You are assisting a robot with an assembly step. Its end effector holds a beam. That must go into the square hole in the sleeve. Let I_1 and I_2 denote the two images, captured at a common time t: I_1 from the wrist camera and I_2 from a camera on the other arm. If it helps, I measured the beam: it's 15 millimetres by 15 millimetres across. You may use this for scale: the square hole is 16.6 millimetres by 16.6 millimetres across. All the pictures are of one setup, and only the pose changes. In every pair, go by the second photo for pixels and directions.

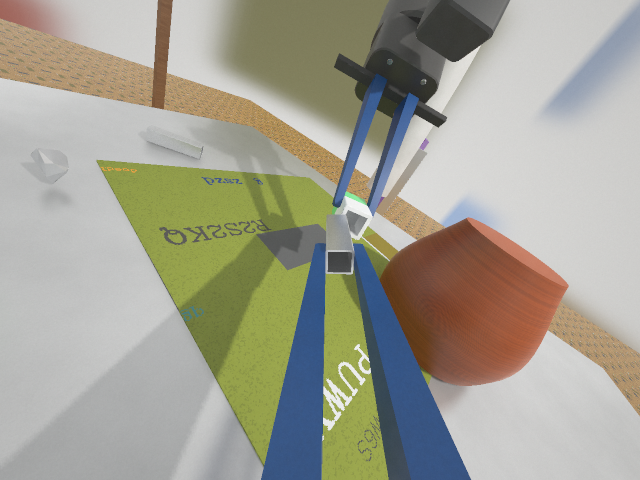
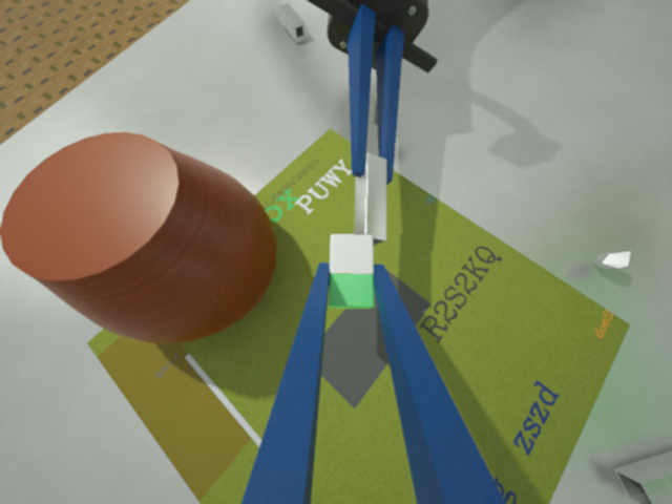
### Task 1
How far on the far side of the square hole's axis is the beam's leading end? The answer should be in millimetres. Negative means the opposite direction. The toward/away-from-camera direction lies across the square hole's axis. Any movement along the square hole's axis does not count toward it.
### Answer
5.9
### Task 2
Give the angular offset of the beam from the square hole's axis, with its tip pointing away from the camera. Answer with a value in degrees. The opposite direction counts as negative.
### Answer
2
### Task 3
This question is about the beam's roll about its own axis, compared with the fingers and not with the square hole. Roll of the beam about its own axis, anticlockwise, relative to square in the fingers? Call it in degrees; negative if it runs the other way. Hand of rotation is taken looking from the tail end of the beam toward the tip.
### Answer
0
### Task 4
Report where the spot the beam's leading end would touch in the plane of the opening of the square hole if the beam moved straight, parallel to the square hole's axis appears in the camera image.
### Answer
(369, 244)
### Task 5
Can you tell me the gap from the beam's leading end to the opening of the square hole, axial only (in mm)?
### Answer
1.8 mm

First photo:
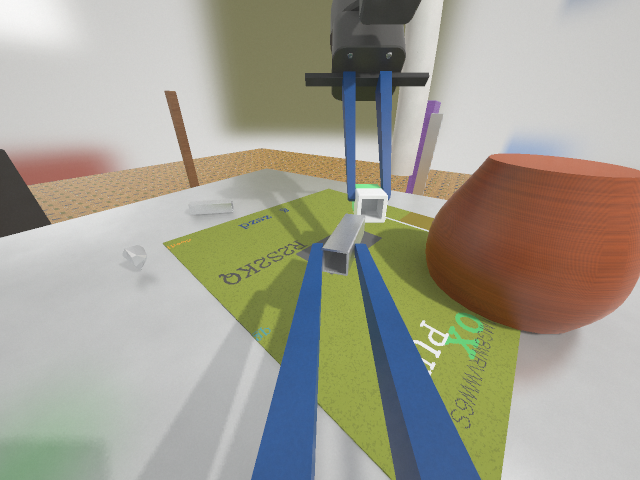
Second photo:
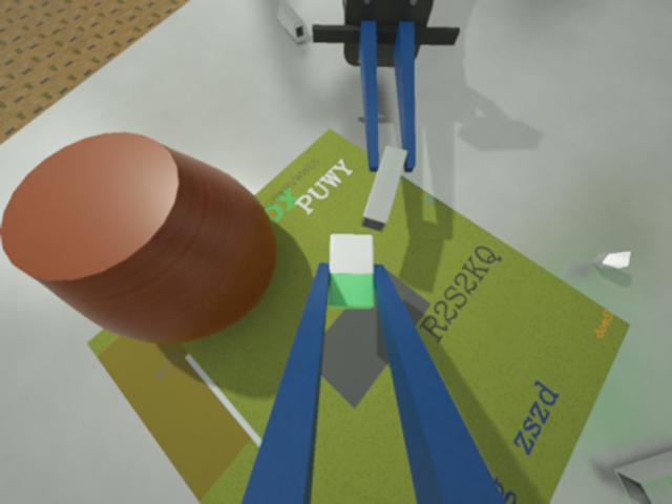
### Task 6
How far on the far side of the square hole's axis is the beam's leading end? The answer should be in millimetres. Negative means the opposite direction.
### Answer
8.5
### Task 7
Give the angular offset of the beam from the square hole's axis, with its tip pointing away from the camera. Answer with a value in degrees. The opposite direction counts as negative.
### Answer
-3
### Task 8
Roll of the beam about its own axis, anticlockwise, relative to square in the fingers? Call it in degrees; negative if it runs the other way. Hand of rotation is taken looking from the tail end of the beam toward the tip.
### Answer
0
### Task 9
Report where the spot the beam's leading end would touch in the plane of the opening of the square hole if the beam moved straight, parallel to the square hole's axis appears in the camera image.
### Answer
(373, 245)
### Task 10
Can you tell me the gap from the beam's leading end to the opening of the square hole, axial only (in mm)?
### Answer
13.7 mm

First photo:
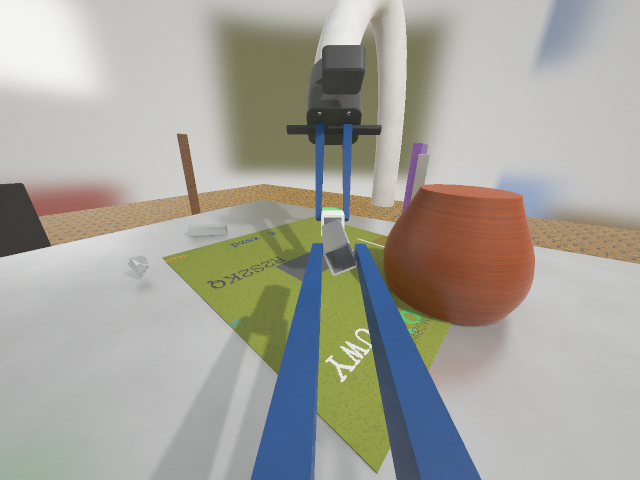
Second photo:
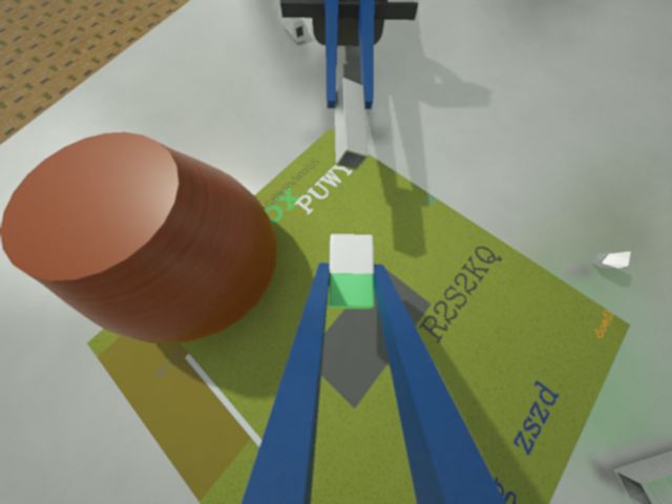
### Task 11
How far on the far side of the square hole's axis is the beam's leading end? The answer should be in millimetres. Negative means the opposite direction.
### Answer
-8.3
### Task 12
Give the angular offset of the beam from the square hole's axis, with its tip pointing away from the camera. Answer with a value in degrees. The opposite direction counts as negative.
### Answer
0
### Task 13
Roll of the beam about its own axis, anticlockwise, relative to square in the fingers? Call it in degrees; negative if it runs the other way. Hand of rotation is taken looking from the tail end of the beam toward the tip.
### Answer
23
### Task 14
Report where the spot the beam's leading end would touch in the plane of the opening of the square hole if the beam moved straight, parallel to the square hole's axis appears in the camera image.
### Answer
(351, 236)
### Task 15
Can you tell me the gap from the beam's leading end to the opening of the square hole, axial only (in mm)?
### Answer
48.8 mm

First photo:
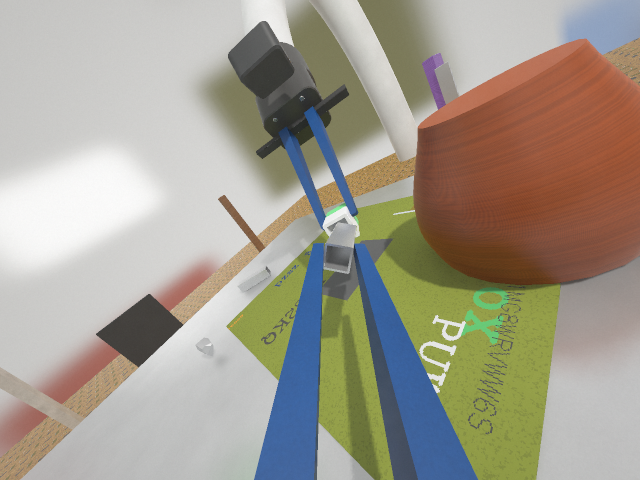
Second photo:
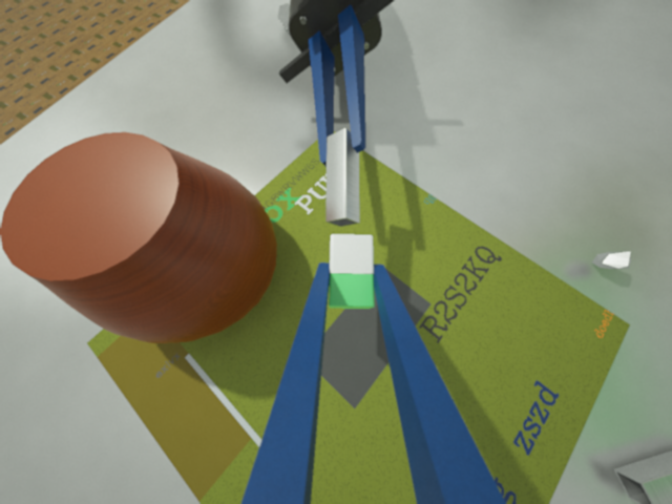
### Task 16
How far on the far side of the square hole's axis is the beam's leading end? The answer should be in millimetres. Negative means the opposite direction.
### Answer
-0.2
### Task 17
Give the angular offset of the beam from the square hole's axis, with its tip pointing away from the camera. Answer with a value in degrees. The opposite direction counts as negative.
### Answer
8
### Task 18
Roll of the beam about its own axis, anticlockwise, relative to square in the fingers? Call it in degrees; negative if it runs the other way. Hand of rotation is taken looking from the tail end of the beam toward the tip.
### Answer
-7
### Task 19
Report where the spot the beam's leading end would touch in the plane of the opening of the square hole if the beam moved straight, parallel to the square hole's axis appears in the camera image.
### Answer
(342, 241)
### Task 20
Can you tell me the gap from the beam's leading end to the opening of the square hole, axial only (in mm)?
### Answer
11.8 mm

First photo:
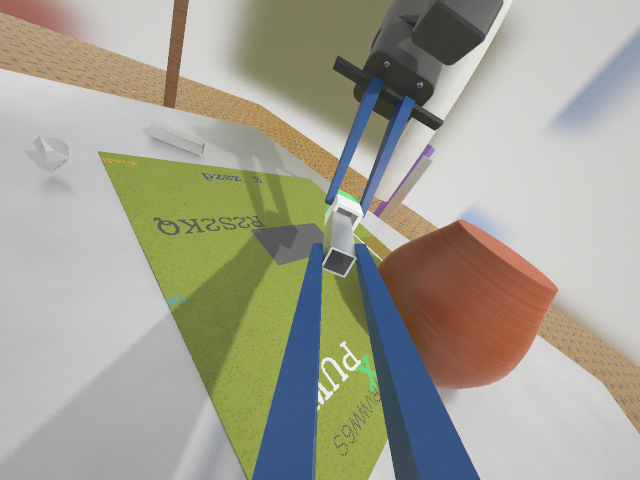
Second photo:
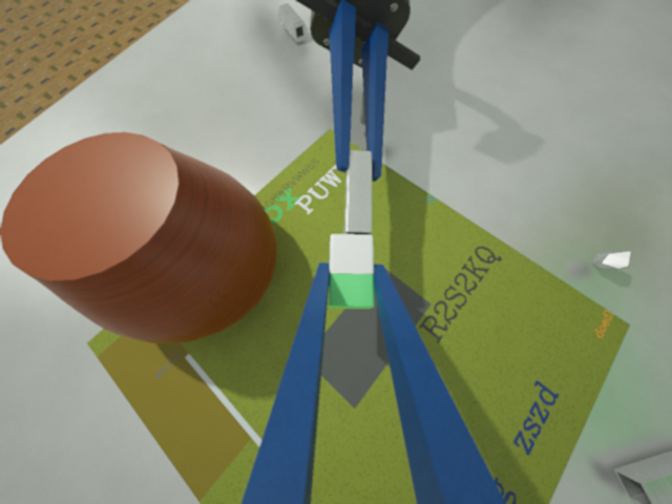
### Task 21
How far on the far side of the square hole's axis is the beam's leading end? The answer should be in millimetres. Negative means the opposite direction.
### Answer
2.3
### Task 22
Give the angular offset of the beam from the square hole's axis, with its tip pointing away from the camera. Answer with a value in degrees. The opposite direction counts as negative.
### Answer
0
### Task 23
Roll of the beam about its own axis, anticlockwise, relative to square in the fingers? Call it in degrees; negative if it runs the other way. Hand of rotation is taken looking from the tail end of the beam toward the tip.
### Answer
-24
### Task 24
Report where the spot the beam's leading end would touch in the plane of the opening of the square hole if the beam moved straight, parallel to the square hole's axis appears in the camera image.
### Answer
(357, 242)
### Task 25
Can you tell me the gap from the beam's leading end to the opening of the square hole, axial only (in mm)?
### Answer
4.1 mm
